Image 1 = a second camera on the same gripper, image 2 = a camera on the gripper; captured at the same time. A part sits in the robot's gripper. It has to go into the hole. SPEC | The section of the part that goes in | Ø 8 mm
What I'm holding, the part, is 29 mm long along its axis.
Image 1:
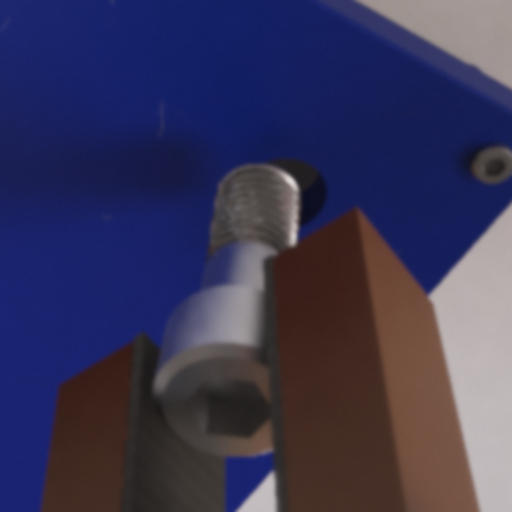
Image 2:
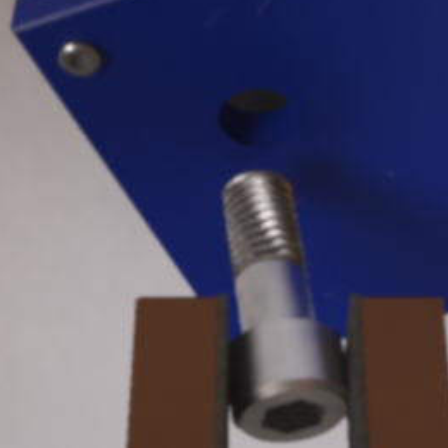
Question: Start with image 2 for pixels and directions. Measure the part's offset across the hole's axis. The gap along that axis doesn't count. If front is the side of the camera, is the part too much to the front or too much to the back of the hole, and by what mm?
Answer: Too much to the back, 5.3 mm.

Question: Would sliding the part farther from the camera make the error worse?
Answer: Yes

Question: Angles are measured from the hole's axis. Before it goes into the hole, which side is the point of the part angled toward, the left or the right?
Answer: It's angled toward the left.

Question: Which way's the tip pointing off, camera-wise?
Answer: Toward the camera.

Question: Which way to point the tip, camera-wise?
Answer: Away from the camera.
